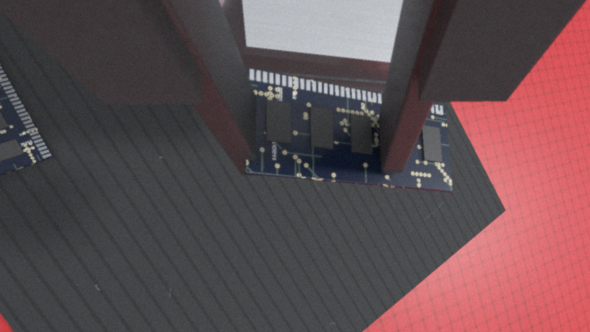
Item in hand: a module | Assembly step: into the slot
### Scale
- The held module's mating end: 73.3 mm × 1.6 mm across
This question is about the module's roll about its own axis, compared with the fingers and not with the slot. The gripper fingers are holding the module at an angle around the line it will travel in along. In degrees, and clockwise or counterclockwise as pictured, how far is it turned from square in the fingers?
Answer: 22 degrees, clockwise
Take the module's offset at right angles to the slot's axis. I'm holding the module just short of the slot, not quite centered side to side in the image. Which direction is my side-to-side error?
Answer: Rightward.
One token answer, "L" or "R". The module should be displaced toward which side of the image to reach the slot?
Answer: L
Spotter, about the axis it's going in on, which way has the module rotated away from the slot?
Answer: Counterclockwise
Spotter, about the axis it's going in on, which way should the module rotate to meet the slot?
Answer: Clockwise
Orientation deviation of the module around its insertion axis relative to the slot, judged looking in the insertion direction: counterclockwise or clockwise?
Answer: counterclockwise
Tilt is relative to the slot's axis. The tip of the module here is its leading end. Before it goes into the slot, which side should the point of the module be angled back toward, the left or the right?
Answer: It should be angled back toward the left.
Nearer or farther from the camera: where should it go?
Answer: farther
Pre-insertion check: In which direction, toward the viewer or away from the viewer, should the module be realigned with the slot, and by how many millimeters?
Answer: Away from the viewer, 17 mm
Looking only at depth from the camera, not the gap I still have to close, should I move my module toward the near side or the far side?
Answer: Toward the far side.
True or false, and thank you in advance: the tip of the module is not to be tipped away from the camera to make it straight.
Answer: True
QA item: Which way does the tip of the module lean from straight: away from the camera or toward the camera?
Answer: The tip leans 9° away from the camera.
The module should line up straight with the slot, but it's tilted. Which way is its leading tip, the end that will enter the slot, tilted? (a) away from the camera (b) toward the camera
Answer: a
